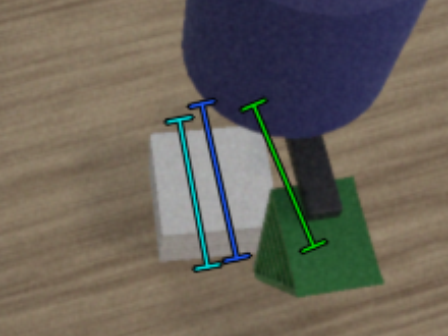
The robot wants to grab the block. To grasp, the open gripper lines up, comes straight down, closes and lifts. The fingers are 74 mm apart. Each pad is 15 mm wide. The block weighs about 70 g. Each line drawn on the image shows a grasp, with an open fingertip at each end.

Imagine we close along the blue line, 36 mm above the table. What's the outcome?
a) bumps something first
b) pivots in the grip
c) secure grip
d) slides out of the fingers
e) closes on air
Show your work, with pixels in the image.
Open fingertips: (202, 104) and (236, 258)
Way in: clear.
Between the pads: nothing. They close 4 mm short of it.
Answer: e
